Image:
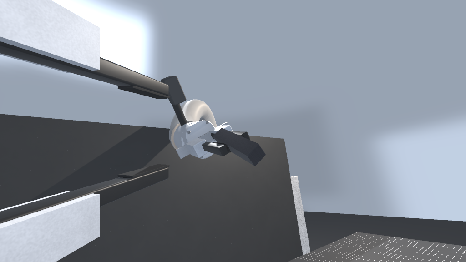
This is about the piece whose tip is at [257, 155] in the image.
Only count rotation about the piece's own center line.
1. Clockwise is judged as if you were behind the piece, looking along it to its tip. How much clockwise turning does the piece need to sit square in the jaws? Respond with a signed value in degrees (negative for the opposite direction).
-16.8
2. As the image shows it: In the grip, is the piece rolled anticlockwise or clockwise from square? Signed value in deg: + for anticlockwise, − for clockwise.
16.8
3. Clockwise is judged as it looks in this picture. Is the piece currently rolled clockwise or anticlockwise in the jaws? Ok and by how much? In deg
anticlockwise, 16.8°
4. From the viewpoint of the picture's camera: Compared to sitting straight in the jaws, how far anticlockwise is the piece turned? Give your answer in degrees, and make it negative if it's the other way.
16.8
